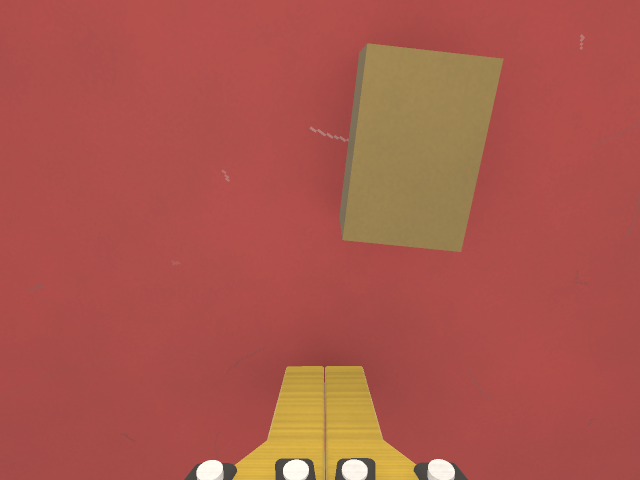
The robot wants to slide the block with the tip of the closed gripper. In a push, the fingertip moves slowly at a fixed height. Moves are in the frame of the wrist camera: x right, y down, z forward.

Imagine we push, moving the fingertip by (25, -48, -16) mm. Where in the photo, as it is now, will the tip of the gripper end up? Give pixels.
(439, 201)

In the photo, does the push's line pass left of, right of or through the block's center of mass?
Right of it

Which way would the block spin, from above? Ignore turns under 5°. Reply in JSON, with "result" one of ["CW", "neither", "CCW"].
{"result": "CCW"}
